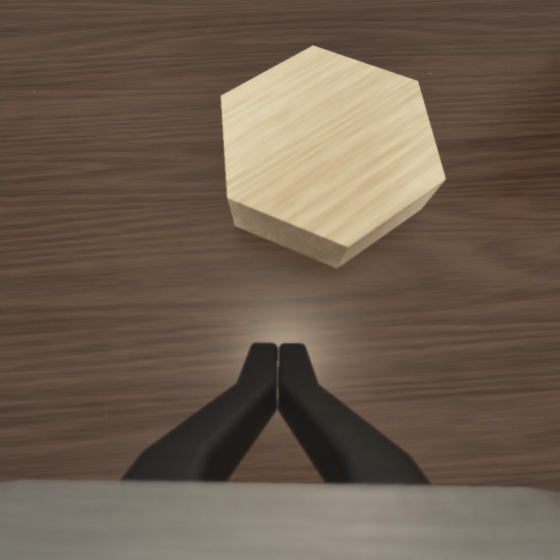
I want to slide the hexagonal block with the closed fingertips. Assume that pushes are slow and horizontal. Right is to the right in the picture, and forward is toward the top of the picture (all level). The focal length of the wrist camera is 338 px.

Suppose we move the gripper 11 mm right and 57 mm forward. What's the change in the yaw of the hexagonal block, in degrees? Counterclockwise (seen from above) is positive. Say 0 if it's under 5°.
0

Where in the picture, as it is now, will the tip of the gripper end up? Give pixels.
(306, 205)
